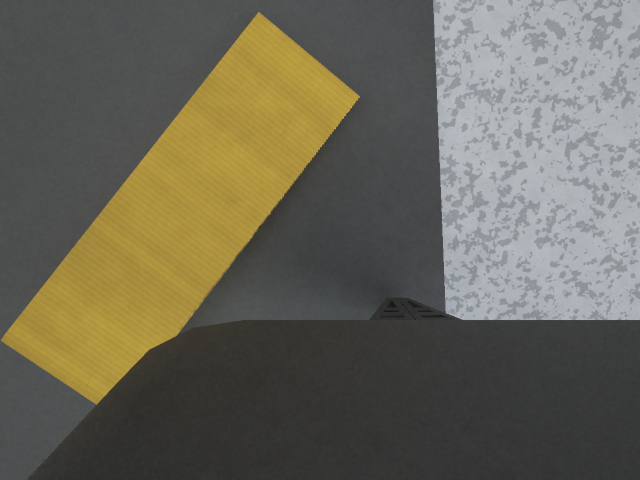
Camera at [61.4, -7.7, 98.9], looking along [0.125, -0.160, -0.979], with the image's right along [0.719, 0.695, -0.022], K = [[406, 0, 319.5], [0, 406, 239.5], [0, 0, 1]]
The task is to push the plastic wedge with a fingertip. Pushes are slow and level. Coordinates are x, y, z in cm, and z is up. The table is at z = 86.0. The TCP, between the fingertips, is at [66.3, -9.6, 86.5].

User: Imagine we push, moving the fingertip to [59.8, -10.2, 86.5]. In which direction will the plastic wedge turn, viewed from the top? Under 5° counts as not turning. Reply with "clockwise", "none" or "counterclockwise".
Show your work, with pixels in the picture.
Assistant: The push goes from [396, 309] to [234, 178].
In the picture, it goes mostly left.
The center of mass is at [163, 251]. Projected to the push's height, it's at [168, 248].
The push's line passes above the center of mass.
Pushing left, above the center of mass, turns it counterclockwise.
Answer: counterclockwise

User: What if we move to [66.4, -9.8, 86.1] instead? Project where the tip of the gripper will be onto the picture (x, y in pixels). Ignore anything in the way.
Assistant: [391, 310]

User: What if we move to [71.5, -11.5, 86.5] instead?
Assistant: [461, 443]
